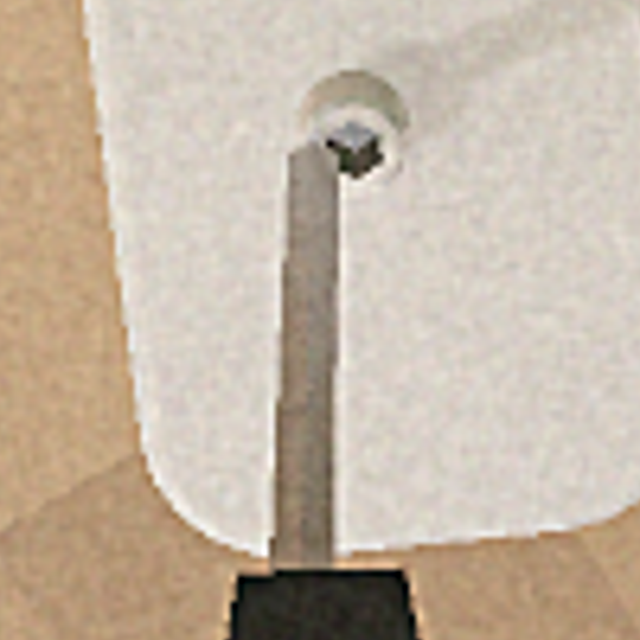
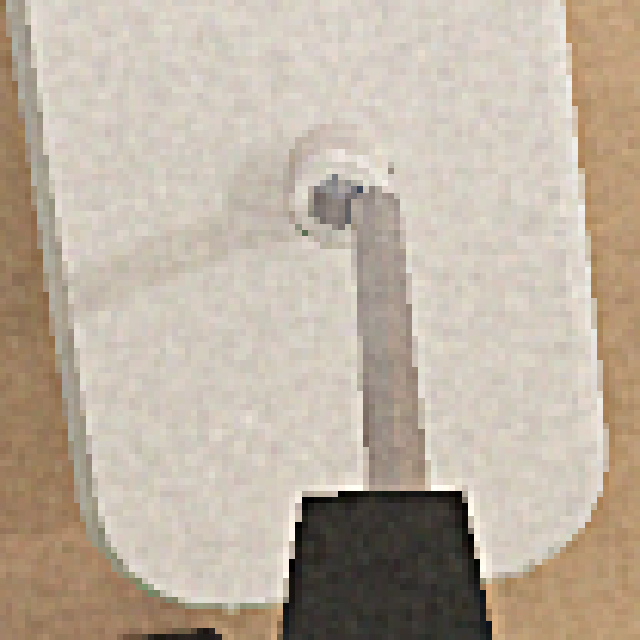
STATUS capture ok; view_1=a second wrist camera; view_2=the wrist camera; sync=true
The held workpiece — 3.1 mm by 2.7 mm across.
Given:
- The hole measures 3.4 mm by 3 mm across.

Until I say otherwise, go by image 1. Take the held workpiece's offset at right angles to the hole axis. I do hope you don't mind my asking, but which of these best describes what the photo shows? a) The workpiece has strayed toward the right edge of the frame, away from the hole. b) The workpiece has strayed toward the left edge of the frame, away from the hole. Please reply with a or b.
b
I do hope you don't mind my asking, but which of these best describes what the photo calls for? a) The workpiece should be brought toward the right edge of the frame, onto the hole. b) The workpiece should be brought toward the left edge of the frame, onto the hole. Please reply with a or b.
a
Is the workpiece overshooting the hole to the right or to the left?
left
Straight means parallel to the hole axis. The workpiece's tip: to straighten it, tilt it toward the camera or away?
Away, by 4°.
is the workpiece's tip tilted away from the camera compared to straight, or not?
no
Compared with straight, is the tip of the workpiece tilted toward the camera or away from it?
The tip is tilted 4° toward the camera.
